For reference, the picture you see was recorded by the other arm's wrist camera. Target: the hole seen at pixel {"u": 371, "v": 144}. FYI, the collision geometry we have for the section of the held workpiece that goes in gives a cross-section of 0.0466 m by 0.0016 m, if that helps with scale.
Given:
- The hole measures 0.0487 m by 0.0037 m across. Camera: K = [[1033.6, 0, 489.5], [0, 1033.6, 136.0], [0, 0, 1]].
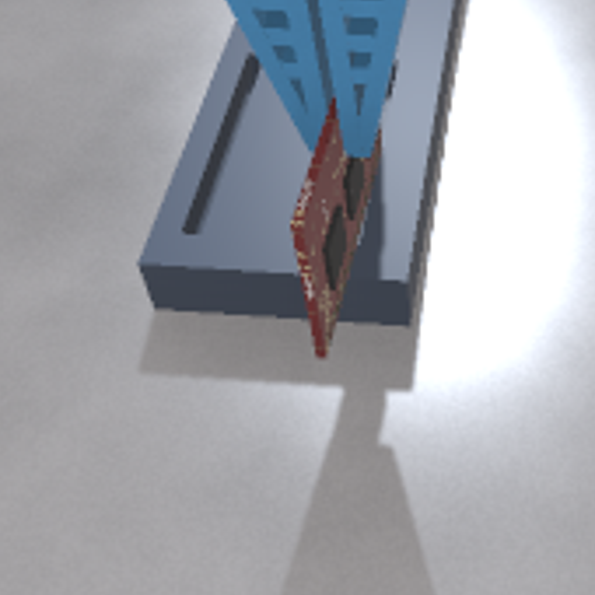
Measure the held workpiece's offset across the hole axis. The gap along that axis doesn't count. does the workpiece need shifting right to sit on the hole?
yes

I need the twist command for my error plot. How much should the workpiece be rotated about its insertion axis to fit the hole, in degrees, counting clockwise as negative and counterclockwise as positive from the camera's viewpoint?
2.2°

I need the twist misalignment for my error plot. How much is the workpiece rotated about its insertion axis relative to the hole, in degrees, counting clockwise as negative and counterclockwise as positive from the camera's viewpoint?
-2.2°

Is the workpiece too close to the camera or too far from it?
Too close

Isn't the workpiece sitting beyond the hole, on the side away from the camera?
No
